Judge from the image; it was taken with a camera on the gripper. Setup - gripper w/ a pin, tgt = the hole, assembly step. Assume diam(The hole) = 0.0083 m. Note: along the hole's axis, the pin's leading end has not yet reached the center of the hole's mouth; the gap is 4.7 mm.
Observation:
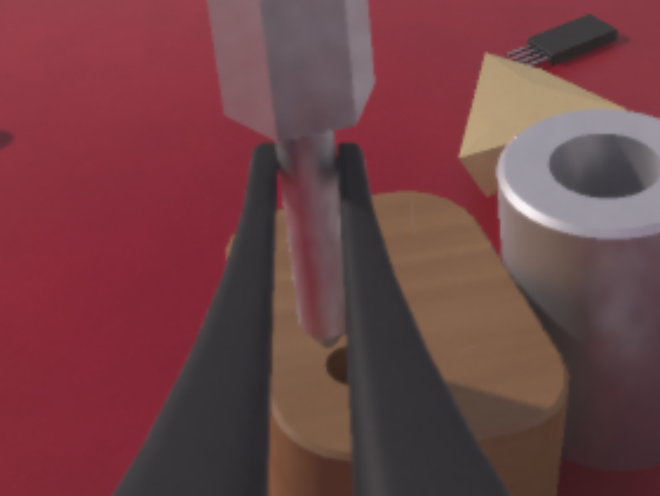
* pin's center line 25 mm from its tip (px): (312, 203)
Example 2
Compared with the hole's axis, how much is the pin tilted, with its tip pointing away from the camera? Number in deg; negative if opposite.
0
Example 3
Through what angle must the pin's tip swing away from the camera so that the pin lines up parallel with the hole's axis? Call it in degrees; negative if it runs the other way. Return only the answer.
0
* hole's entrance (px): (353, 365)
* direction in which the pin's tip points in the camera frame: [0.11, 0.89, 0.44]
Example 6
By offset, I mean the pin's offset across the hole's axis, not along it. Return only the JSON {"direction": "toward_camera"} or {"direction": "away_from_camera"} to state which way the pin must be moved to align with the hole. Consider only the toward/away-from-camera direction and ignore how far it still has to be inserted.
{"direction": "away_from_camera"}
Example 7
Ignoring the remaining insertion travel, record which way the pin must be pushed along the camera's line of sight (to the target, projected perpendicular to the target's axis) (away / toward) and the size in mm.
Away, 1 mm
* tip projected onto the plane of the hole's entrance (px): (328, 368)
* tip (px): (328, 344)
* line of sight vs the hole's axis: 47 degrees
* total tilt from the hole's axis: 5 degrees
